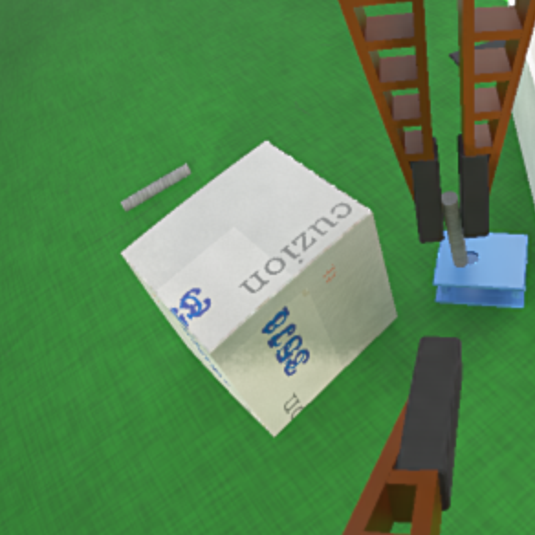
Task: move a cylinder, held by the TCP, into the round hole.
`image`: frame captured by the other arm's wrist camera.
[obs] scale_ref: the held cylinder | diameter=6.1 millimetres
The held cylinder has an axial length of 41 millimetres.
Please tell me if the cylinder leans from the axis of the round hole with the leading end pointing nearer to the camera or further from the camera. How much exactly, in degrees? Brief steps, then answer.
Leading end at [460, 261]
30 mm back along its center line: [452, 216]
If it were straight, that would be at [456, 210]
The difference has a component of 5.6 px nearer to the camera
At about 2.05 px/mm, that's 5.6 / 2.05 = 2.7 mm
Its top leans asin(2.7 / 30) = 5° that way, so its leading end points further from the camera
=> 5 degrees further
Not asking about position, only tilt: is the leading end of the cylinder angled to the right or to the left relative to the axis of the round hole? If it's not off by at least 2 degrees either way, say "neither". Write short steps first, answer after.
Leading end at [460, 261]
30 mm back along its center line: [452, 216]
If it were straight, that would be at [456, 210]
The difference has a component of 4.5 px to the left
At about 2.77 px/mm, that's 4.5 / 2.77 = 1.6 mm
Its top leans asin(1.6 / 30) = 3° that way, so its leading end points to the right
=> Right
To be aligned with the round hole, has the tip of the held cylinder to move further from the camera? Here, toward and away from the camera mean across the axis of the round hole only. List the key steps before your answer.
Leading end at [460, 261], round hole at [470, 257]
Gap along the axis ≈ 0.5 mm
Pushed straight in, it lands at [460, 262]
Its miss has a component of 3.7 px nearer to the camera
Scale that way ≈ 1.96 px/mm
Offset = 3.7 / 1.96 = 1.9 mm
=> Yes
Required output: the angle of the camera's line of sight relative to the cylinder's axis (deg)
33
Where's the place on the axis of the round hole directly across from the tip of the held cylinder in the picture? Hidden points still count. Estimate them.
[470, 256]
